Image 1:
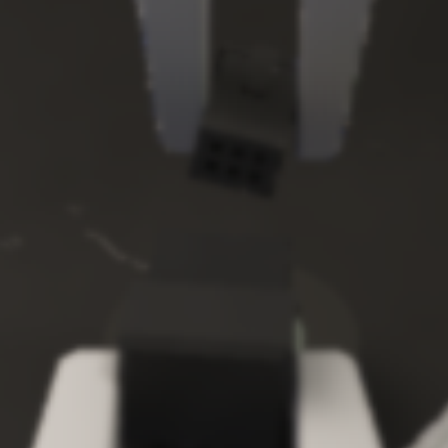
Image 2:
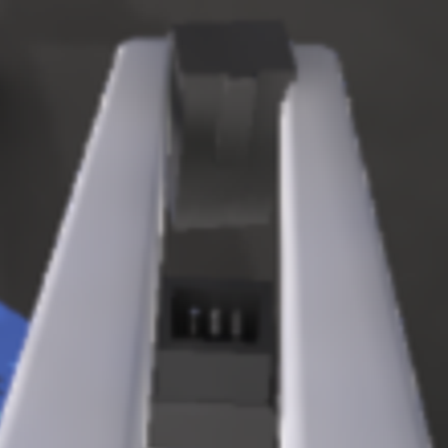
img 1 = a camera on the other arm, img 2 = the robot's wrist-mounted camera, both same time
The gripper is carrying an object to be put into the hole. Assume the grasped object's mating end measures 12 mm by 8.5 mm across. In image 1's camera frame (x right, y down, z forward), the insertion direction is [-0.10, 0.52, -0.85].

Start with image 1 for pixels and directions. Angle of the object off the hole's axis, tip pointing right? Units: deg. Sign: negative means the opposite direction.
-3
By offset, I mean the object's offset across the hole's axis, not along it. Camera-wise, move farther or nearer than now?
Farther
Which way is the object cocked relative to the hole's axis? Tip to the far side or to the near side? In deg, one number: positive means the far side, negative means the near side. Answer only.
-2
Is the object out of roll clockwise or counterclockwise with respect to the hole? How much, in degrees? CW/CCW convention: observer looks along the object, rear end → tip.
counterclockwise, 11 deg
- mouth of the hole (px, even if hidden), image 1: (223, 276)
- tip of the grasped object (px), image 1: (235, 162)
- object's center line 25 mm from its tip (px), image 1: (258, 84)
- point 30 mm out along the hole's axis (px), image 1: (244, 153)
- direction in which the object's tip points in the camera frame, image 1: [-0.15, 0.49, -0.86]
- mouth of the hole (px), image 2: (215, 314)
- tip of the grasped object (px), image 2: (215, 202)
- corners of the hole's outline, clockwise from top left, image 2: (172, 285), (260, 290), (259, 343), (169, 339)
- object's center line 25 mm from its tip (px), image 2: (232, 55)
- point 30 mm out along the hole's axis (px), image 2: (222, 168)
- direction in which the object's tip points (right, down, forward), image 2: [-0.08, 0.81, 0.58]
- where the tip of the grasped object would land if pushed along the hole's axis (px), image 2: (209, 322)
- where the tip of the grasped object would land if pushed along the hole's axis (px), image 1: (217, 266)
